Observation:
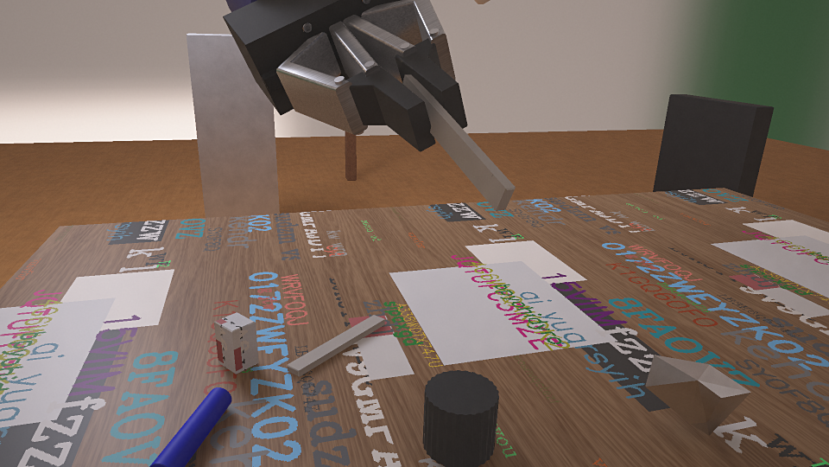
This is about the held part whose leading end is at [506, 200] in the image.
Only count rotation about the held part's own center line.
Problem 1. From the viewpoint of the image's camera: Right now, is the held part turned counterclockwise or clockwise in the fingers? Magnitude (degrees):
Clockwise, 28°

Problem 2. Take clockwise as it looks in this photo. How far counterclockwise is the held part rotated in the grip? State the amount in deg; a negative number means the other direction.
-28
